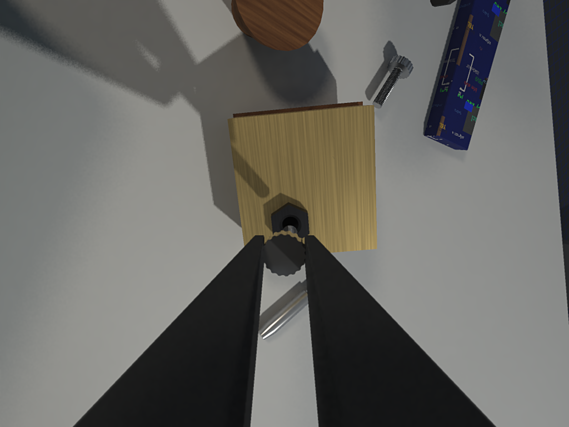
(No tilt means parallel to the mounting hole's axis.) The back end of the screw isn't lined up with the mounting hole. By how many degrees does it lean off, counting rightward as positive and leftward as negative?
-4°

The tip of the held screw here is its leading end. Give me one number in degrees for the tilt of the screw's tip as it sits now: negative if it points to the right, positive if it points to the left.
-4°

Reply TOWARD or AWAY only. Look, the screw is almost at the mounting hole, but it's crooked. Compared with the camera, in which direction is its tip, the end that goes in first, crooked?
AWAY
